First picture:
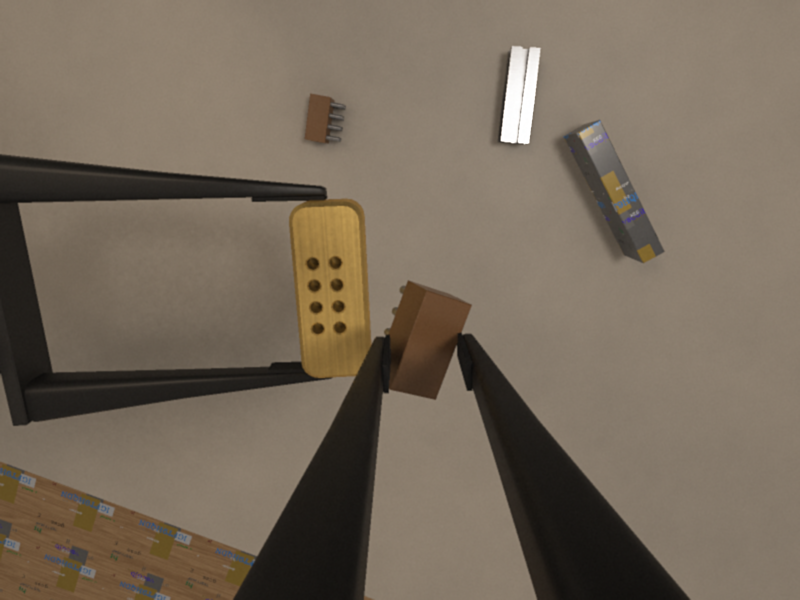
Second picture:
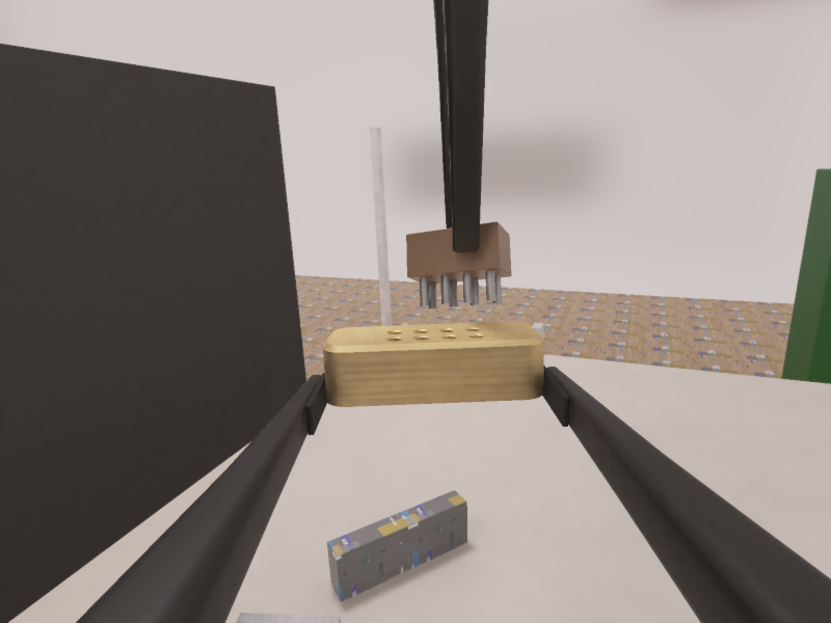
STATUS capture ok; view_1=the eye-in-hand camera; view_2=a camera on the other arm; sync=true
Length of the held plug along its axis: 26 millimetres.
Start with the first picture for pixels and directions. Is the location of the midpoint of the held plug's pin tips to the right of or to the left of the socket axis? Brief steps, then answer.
Leading end at (401, 324), socket at (326, 296)
Gap along the axis ≈ 3.3 mm
Pushed straight in, it lands at (401, 321)
Its miss has a component of 77.4 px to the right
Scale that way ≈ 2.78 px/mm
Offset = 77.4 / 2.78 = 27.8 mm
=> right

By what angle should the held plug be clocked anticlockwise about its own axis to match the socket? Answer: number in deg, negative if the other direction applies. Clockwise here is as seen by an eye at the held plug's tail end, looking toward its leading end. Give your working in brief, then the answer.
Across its leading end, its midline runs from (389, 358) to (414, 289)
Matched to the socket, that would run from (402, 358) to (400, 288)
So it's rolled about 23° clockwise
=> 23

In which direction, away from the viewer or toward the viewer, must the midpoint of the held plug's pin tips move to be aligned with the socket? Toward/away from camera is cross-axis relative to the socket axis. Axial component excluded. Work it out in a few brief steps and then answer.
The first picture: leading end at (401, 324), socket at (326, 296)
The second picture: leading end at (460, 304), socket at (434, 334)
Let g be the gap along the axis, d the offset away from the first picture's camera, and s the offset to the right in the first picture
s ≈ 27.9 mm
In the first picture it looks -1.3 mm out along the axis: 0.27 g + 0.92 d - 0.27 s = -1.3
In the second picture it looks 9.9 mm out along the axis: 0.97 g - 0.03 d + 0.25 s = 9.9
Solving: g = 3.2 mm, d = 5.8 mm
=> toward

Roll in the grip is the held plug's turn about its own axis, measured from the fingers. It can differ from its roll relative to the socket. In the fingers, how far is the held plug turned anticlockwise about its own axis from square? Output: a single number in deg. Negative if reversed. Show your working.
Across its leading end, its midline runs from (389, 358) to (414, 289)
Square in the fingers, that would run from (403, 358) to (400, 288)
So it's rolled about 24° clockwise
=> -24

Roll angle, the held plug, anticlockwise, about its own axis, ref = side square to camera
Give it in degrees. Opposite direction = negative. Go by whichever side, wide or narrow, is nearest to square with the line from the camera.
19
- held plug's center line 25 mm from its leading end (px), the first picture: (431, 346)
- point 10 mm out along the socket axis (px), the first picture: (323, 303)
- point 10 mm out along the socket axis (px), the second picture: (434, 301)
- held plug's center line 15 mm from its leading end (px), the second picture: (459, 262)
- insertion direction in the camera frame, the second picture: [0.03, 0.98, 0.21]
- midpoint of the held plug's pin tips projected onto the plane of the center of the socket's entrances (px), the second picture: (460, 314)
